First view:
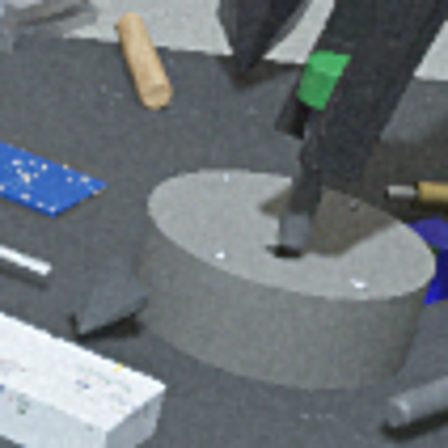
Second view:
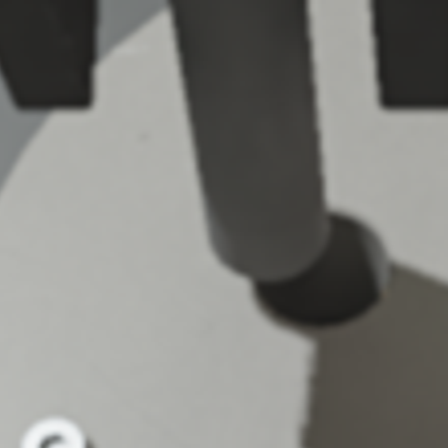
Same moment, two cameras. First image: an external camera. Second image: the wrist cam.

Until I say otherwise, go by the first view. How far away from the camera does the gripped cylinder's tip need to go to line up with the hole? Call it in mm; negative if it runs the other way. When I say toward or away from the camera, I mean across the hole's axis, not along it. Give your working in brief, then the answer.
The first view: tip at (290, 244), hole at (283, 251)
The second view: tip at (269, 239), hole at (321, 265)
Let g be the gap along the axis, d the offset away from the first view's camera, and s the offset to the right in the first view
s ≈ 1.6 mm
In the first view it looks 2.5 mm out along the axis: 0.92 g + 0.39 d = 2.5
In the second view it looks -4.0 mm across the axis (right is positive): 0.88 d - 0.48 s = -4.0
Solving: g = 4.3 mm, d = -3.7 mm
Answer: 3.7
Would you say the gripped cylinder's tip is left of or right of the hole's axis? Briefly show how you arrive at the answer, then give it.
Tip at (290, 244), hole at (283, 251)
Gap along the axis ≈ 4.3 mm
Pushed straight in, it lands at (287, 257)
Its miss has a component of 5.5 px right
Scale that way ≈ 3.31 px/mm
Offset = 5.5 / 3.31 = 1.7 mm
Answer: Right
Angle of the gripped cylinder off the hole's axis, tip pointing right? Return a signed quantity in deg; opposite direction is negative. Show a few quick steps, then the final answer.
Tip at (290, 244)
50 mm back along its center line: (333, 94)
If it were straight, that would be at (333, 94)
The difference has a component of 0.0 px left
At about 3.46 px/mm, that's 0.0 / 3.46 = 0.0 mm
Its rear end leans asin(0.0 / 50) = 0° that way
Answer: 0
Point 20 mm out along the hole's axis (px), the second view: (307, 125)
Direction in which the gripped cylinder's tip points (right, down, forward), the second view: [0.00, 0.51, 0.86]
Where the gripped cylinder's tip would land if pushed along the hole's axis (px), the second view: (273, 267)
